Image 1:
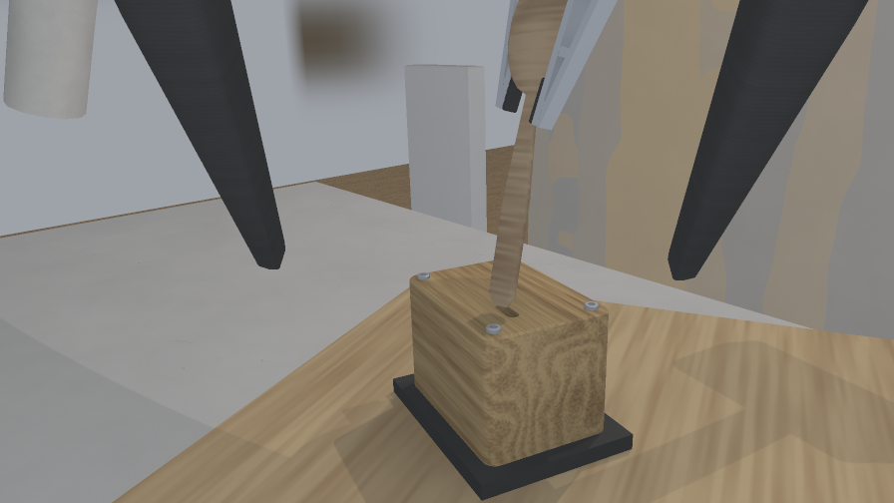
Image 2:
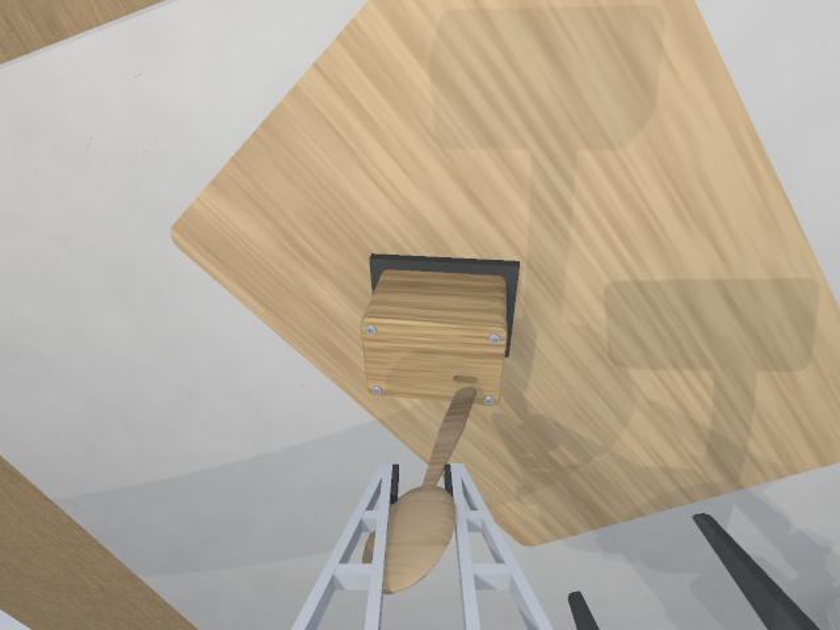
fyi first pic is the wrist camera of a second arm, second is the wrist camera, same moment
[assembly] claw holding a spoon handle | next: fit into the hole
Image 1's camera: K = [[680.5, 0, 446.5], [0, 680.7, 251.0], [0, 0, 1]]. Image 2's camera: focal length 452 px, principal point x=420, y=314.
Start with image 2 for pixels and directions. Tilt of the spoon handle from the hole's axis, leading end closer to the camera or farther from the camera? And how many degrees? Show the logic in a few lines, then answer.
If it were straight, the spoon handle would be seen about 44° from end-on
It's seen about 30° from end-on
Its back end leans 44 - 30 = 14° closer to the camera, so its leading end points farther from the camera
So: farther, 14 deg

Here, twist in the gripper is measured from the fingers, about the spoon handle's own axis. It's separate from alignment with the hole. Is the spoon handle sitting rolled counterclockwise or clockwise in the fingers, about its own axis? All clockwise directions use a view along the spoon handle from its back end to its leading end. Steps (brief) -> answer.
Across its leading end, its midline runs from x=461, y=390 to x=473, y=388
Square in the fingers, that would run from x=460, y=388 to x=474, y=390
So it's rolled about 18° counterclockwise
So: counterclockwise

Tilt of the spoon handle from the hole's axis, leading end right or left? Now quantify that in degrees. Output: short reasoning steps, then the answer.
Leading end at x=467, y=389
50 mm back along its center line: x=443, y=449
If it were straight, that would be at x=460, y=477
The difference has a component of 18.8 px left
At about 2.57 px/mm, that's 18.8 / 2.57 = 7.3 mm
Its back end leans asin(7.3 / 50) = 8° that way, so its leading end points right
So: right, 8 deg

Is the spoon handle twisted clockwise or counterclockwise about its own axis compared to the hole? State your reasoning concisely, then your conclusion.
Across its leading end, its midline runs from x=461, y=390 to x=473, y=388
Matched to the hole, that would run from x=461, y=387 to x=474, y=390
So it's rolled about 20° counterclockwise
So: counterclockwise

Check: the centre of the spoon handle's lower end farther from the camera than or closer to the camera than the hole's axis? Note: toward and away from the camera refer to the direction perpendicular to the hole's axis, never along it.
farther

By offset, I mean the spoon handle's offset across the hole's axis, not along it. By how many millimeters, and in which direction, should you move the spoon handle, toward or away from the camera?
3.3 mm toward the camera

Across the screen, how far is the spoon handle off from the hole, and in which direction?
1.3 mm to the right

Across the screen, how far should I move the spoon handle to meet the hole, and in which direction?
1.3 mm to the left
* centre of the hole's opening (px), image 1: x=507, y=311
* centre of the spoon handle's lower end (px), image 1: x=500, y=305
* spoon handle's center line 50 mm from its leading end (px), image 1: x=522, y=159
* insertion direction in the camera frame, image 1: [0.03, 0.95, 0.31]
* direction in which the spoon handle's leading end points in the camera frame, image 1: [-0.14, 0.99, 0.07]
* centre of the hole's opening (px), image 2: x=465, y=379
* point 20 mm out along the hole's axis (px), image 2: x=462, y=409
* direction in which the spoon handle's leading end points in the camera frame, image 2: [0.28, -0.32, 0.91]
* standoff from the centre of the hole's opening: 3.1 mm
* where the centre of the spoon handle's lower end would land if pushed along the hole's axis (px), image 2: x=467, y=384
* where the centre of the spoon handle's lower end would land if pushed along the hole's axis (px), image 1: x=500, y=314
